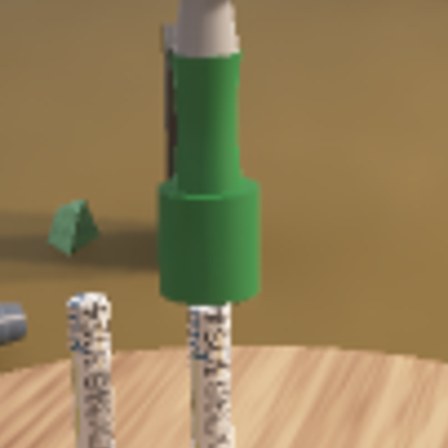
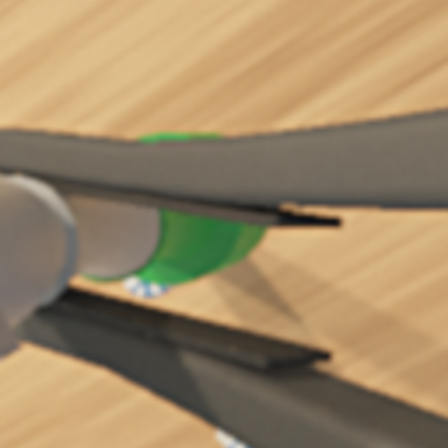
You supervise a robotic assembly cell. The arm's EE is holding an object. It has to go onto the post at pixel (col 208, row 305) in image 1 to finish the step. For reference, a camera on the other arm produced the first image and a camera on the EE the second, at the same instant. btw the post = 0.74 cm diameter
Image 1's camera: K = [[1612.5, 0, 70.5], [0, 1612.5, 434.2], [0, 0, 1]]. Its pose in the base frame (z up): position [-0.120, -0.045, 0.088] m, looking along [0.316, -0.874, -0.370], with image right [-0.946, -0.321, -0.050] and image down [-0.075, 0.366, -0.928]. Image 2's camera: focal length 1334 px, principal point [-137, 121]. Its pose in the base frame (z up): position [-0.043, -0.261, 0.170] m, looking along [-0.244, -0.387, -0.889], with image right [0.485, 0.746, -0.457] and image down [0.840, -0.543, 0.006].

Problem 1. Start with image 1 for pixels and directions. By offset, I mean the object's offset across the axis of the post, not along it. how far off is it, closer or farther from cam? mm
closer, 12.8 mm
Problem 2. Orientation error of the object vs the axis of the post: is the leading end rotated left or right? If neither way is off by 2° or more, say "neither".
neither
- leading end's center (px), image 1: [209, 291]
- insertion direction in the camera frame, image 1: [0.05, 0.93, 0.37]
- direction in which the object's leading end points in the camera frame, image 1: [0.05, 0.93, 0.37]
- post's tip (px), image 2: [146, 270]
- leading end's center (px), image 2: [202, 200]
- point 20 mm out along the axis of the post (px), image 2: [99, 288]
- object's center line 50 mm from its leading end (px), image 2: [69, 230]
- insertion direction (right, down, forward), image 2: [0.46, -0.01, 0.89]
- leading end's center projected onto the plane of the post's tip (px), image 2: [214, 197]
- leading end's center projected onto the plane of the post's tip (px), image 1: [210, 327]
